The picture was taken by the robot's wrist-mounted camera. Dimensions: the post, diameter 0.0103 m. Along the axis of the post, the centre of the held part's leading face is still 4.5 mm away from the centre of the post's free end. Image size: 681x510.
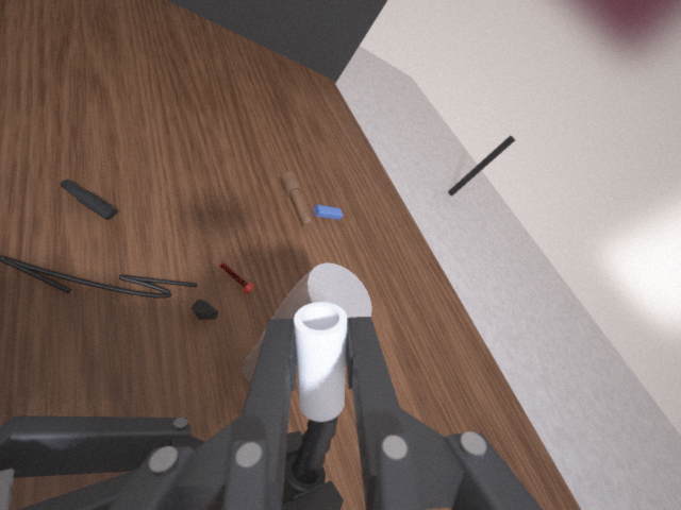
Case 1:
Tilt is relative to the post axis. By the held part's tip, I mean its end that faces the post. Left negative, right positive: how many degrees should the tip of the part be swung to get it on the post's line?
-14°

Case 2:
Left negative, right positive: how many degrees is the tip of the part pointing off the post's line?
14°

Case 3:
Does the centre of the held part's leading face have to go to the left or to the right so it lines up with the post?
right

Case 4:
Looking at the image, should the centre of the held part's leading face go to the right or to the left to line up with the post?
right

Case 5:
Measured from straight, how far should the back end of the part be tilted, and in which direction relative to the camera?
17°, away from the camera

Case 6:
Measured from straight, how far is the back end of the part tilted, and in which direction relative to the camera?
17°, toward the camera

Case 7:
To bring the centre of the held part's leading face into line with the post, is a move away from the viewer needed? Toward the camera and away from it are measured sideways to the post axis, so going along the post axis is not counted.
yes

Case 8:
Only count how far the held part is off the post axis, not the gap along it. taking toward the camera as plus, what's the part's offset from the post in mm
+1.0 mm

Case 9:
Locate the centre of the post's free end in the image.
(326, 413)

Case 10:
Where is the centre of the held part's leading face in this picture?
(322, 401)

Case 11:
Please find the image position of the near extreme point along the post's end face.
(323, 421)

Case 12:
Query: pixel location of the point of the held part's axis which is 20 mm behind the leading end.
(321, 357)

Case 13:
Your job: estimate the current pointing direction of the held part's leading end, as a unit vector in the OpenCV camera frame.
[-0.02, 0.88, 0.48]

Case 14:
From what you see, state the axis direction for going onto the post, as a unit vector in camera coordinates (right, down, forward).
[-0.31, 0.92, 0.25]

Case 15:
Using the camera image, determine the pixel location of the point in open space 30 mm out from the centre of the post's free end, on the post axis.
(355, 337)

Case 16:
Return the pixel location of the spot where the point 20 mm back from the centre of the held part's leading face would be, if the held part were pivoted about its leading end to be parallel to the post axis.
(340, 350)

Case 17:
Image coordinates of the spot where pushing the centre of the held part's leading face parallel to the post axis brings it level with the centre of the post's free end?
(318, 412)

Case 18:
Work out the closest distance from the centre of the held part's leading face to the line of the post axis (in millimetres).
3.0
